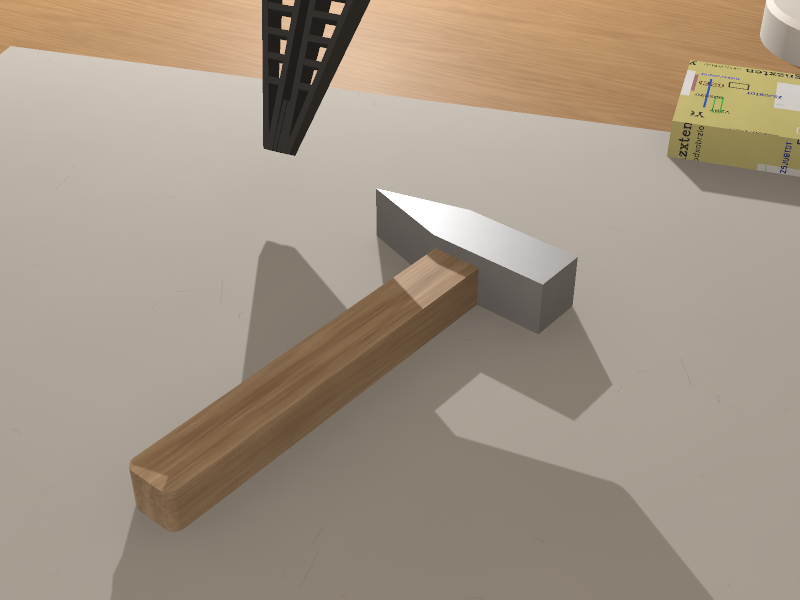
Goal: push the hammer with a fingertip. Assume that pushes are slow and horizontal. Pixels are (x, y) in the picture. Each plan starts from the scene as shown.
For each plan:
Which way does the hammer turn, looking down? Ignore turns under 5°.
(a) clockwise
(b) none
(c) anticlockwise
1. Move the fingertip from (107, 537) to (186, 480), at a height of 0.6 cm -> b
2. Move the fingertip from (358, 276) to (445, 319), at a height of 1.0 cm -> c
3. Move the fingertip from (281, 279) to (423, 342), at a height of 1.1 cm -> c
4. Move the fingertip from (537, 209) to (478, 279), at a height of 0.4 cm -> b
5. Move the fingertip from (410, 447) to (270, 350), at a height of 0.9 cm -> a
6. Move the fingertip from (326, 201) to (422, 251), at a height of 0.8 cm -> a
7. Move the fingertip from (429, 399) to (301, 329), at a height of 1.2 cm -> a
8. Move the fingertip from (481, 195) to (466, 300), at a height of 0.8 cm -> b
